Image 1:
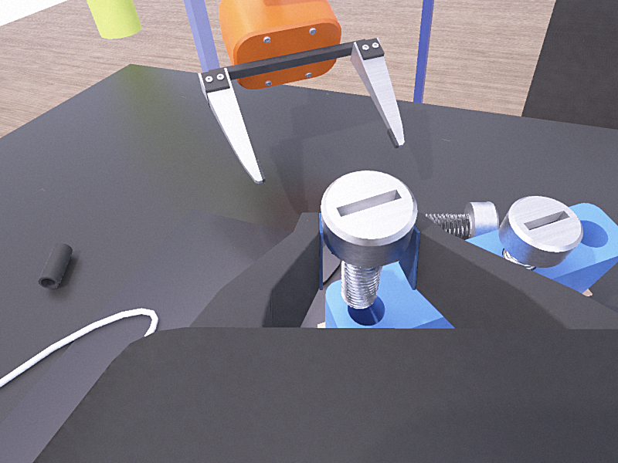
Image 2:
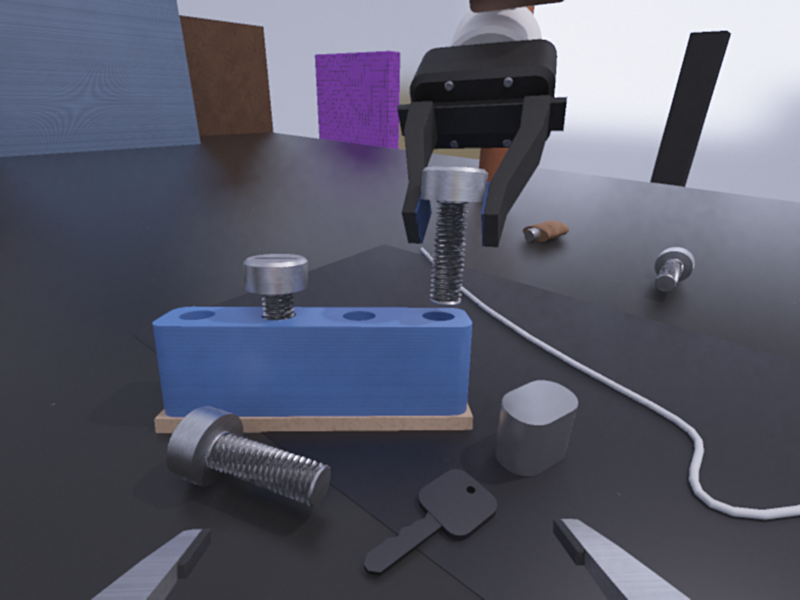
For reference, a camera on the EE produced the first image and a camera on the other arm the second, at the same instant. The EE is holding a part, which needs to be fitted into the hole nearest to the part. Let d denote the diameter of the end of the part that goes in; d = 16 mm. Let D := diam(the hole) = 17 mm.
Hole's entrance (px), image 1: (366,308)
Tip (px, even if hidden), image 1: (358,293)
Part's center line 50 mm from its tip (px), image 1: (366,228)
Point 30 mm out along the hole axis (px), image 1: (372,275)
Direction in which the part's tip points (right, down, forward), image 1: [0.05, 0.57, 0.82]
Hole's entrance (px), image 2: (438,316)
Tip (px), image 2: (445,301)
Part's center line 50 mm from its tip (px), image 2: (452,199)
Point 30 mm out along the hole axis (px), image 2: (440,258)
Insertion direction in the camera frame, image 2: [-0.02, 0.97, 0.26]
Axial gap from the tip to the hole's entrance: 9.0 mm
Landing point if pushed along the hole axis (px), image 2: (444,318)
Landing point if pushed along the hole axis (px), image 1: (357,302)

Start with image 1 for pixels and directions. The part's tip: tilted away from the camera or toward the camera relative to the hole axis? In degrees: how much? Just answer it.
Away, 2 degrees

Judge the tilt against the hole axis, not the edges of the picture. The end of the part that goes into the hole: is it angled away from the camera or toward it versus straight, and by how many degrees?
Away from the camera, 2°

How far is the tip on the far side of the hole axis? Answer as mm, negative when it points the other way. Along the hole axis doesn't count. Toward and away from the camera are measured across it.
2.1

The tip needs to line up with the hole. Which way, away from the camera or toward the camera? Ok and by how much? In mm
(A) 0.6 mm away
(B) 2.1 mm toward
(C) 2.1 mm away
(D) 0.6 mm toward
B

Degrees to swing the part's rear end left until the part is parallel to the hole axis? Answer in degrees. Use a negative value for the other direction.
-1

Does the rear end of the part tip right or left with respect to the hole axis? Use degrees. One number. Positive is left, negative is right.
1

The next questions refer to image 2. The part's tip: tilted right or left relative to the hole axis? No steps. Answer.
Left

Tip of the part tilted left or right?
Left
